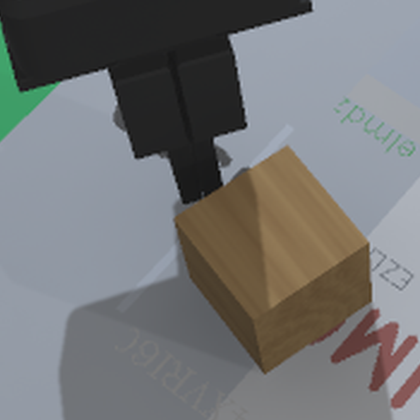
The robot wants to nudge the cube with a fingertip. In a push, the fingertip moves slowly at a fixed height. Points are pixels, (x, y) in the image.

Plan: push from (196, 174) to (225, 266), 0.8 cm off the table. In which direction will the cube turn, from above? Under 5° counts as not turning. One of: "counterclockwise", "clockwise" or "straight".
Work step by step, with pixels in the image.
In the image, it goes mostly down.
The center of mass is at (276, 261). Projected to the push's height, it's at (279, 279).
The push's line passes left of the center of mass.
Pushing down, left of the center of mass, turns it counterclockwise.
Answer: counterclockwise
